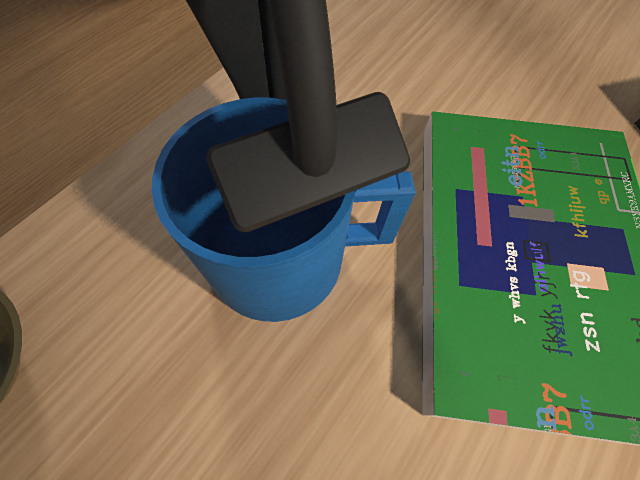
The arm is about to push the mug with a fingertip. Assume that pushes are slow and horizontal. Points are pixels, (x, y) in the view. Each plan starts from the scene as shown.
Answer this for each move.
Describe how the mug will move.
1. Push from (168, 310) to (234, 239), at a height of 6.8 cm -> It slides along with almost no turn.
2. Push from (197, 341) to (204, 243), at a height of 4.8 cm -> It slides, and turns clockwise by about 25° (seen from above).
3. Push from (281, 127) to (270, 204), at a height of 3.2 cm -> It slides, and turns counterclockwise by about 20° (seen from above).
